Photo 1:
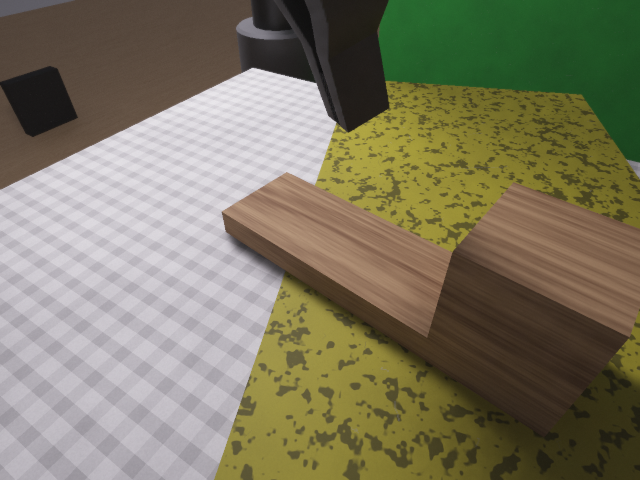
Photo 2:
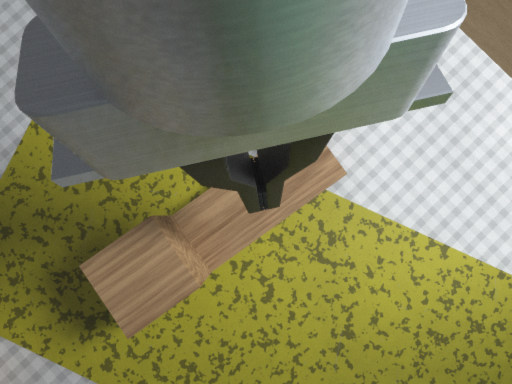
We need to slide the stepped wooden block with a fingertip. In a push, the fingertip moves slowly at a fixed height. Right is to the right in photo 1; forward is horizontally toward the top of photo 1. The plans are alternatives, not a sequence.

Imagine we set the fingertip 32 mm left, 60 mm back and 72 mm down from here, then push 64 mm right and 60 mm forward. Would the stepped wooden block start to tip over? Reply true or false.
false

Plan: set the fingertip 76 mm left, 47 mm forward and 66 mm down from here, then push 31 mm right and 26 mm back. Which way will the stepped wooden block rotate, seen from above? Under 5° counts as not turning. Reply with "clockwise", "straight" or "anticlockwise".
straight

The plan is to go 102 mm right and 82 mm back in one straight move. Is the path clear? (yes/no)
yes

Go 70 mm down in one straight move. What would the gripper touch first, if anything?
The stepped wooden block

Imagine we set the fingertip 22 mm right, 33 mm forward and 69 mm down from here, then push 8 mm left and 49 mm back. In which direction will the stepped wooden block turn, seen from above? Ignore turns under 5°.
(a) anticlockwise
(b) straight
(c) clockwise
a

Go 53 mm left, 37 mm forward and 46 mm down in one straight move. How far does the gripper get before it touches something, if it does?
All the way
